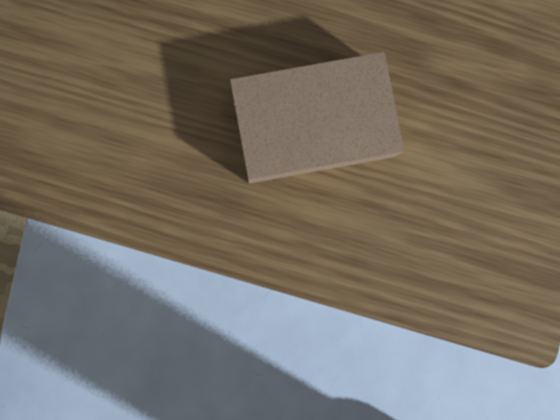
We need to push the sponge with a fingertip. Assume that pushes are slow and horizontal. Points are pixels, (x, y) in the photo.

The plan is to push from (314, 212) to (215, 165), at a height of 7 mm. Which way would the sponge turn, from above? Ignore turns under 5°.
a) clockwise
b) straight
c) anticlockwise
a
